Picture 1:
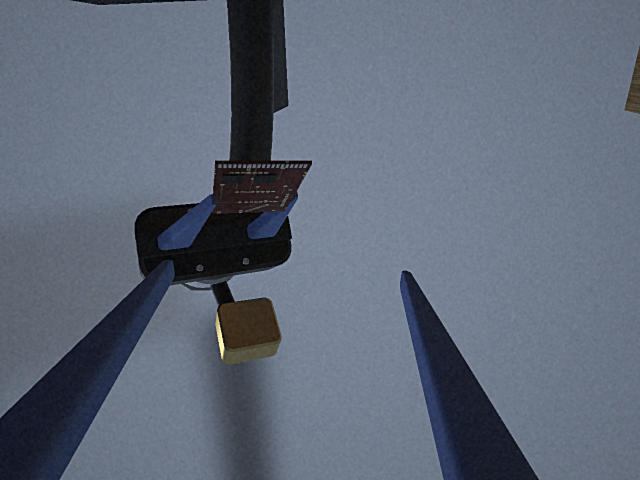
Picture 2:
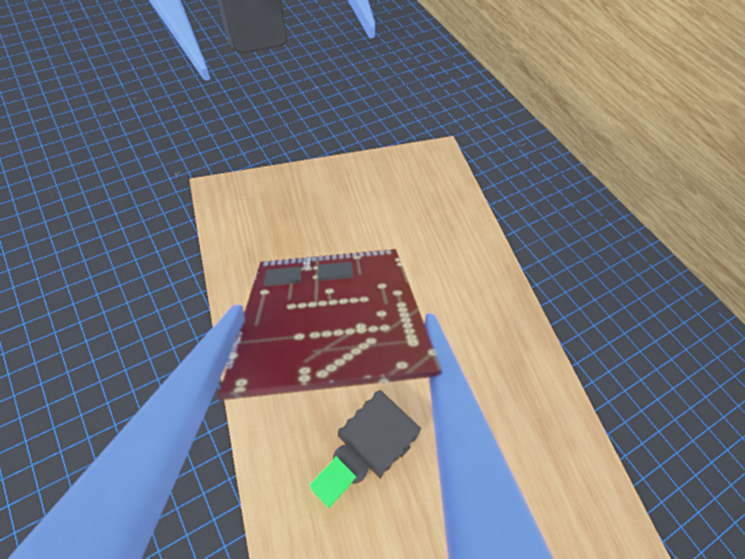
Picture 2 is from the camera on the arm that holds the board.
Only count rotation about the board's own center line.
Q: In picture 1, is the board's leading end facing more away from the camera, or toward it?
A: Toward

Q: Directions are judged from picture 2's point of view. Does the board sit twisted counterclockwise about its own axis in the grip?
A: Yes
